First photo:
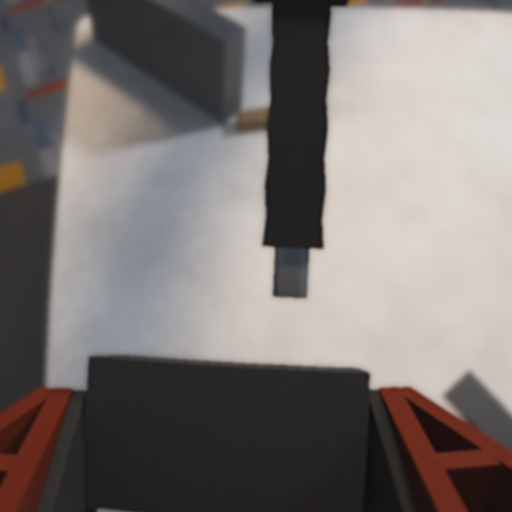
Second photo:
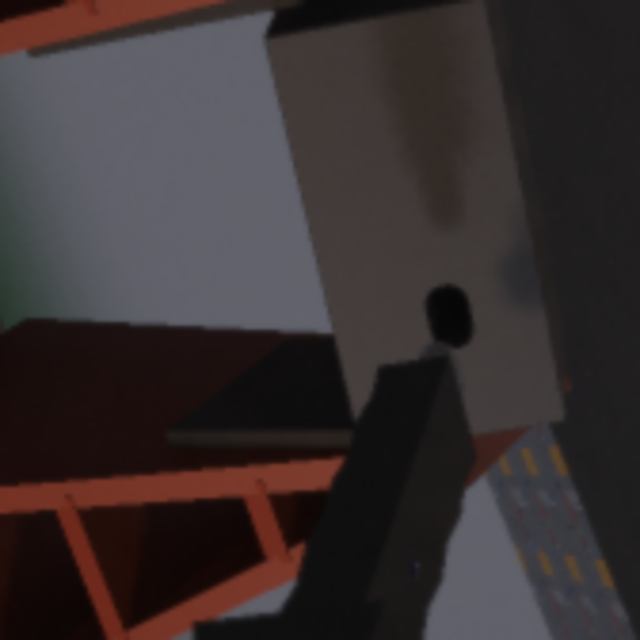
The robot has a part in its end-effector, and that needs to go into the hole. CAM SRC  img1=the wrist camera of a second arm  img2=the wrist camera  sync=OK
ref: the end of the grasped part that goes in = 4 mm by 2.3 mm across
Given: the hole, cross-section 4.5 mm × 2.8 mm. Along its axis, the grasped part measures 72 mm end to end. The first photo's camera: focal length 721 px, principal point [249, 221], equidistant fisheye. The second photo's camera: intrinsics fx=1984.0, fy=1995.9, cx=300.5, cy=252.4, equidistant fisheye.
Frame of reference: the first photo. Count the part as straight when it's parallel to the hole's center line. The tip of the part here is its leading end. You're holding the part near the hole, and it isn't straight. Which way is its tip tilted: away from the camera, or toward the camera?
away

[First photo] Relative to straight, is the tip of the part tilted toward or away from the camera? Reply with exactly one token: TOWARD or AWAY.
AWAY

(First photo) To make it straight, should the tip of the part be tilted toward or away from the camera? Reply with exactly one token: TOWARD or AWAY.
TOWARD
